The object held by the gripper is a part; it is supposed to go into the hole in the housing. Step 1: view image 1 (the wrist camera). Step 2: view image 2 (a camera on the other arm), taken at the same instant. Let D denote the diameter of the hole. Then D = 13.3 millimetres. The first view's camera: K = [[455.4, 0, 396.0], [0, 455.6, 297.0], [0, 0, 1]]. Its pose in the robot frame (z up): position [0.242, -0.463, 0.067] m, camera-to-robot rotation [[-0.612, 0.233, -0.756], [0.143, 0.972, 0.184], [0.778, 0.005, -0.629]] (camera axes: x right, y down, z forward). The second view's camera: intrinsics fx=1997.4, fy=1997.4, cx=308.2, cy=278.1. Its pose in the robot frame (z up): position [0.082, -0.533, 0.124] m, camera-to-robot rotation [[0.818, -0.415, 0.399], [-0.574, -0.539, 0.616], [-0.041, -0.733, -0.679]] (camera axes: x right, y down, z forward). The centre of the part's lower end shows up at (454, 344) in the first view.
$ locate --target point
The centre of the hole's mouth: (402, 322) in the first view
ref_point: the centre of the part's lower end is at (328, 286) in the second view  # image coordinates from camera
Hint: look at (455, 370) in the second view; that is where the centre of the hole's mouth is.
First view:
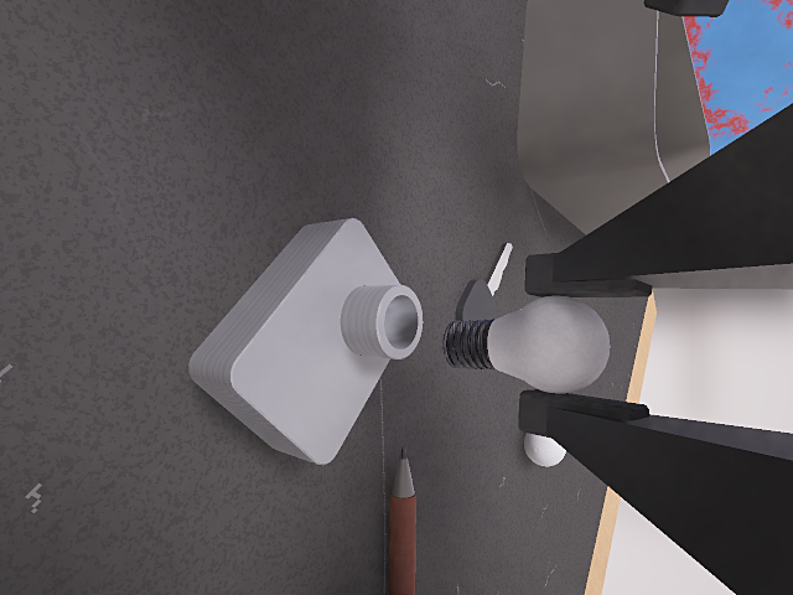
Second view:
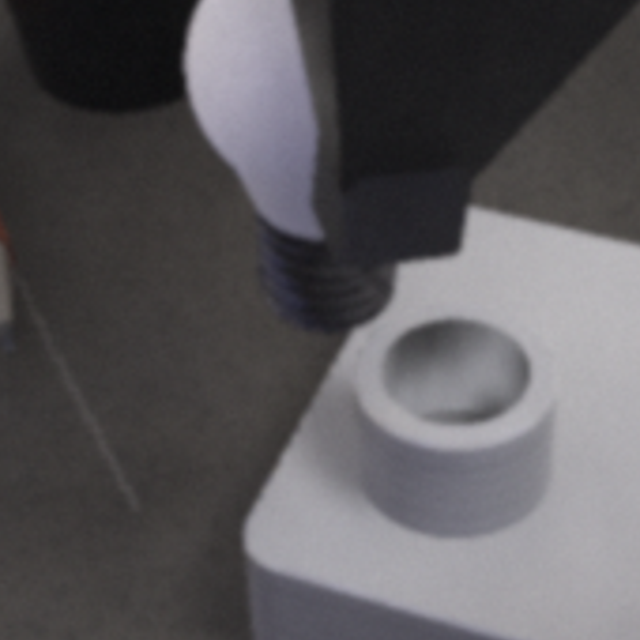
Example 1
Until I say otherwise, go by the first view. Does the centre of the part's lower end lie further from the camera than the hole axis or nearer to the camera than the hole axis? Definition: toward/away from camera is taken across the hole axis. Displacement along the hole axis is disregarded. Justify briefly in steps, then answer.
The first view: leading end at (454, 344), hole at (402, 322)
The second view: leading end at (328, 286), hole at (455, 370)
Let g be the gap along the axis, d the offset away from the first view's camera, and s the offset downward in the first view
s ≈ 4.6 mm
In the first view it looks 13.3 mm out along the axis: 0.79 g + 0.62 d - 0.02 s = 13.3
In the second view it looks -11.0 mm across the axis (right is positive): -0.94 d - 0.33 s = -11.0
Solving: g = 9.0 mm, d = 10.1 mm
Answer: Further
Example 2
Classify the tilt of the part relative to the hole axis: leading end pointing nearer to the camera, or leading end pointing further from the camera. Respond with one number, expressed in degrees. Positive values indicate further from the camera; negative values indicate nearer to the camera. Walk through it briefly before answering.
If it were straight, the part would be seen about 59° from end-on
It's seen about 59° from end-on
Its back end leans 59 - 59 = 0°
Answer: 0
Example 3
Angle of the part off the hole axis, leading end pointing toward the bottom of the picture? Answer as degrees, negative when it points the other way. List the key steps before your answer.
Leading end at (454, 344)
30 mm back along its center line: (580, 344)
If it were straight, that would be at (579, 354)
The difference has a component of 10.5 px toward the top of the picture
At about 4.88 px/mm, that's 10.5 / 4.88 = 2.2 mm
Its back end leans asin(2.2 / 30) = 4° that way, so its leading end points toward the bottom of the picture
Answer: 4
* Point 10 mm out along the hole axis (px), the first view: (436, 323)
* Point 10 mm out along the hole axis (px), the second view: (456, 288)
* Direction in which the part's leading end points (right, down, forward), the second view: [0.03, 0.68, 0.73]
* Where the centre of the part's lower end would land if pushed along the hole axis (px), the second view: (331, 361)
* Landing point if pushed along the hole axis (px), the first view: (424, 342)
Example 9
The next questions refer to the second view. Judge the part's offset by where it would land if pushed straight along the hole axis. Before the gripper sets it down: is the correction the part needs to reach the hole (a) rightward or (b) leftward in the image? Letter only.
a
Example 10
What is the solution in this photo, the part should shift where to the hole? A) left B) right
B
